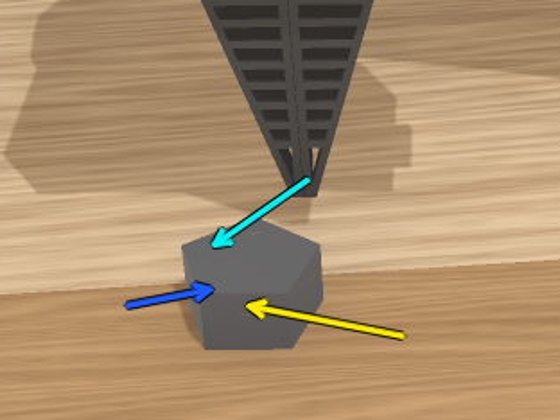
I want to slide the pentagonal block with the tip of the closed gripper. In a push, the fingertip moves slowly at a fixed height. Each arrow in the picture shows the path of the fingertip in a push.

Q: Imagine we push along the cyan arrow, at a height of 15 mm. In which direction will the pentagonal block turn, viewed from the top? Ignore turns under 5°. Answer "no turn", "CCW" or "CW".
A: CCW
